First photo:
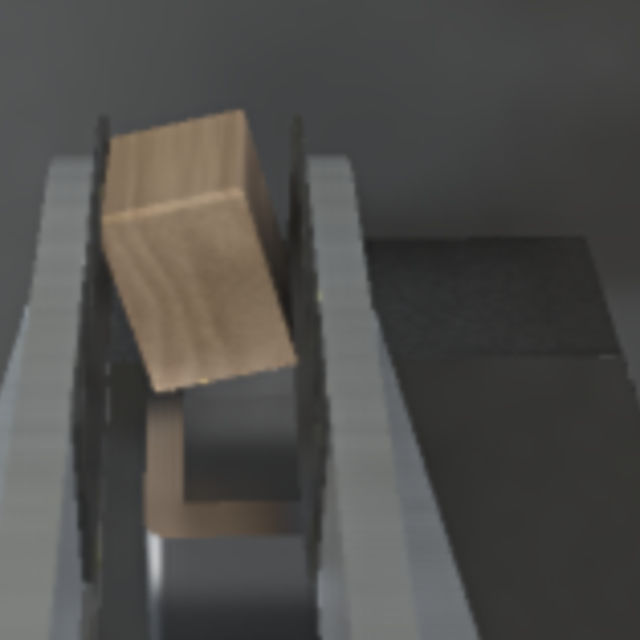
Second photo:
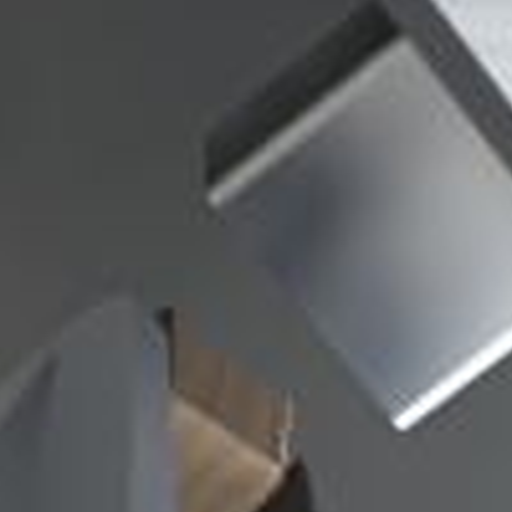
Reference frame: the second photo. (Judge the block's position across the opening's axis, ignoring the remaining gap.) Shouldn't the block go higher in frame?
Yes

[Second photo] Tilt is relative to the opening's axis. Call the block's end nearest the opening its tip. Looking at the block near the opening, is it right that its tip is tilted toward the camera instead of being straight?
Yes

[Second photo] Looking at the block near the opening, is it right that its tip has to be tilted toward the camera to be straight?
No

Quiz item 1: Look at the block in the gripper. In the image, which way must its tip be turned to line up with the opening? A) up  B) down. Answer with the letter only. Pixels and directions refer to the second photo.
B

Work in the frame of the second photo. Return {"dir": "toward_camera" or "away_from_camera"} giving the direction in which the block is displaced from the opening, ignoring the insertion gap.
{"dir": "away_from_camera"}

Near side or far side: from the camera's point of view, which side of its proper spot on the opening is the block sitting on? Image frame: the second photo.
Far side

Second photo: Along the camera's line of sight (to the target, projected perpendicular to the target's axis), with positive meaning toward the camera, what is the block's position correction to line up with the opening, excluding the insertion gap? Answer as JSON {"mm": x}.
{"mm": 3.0}
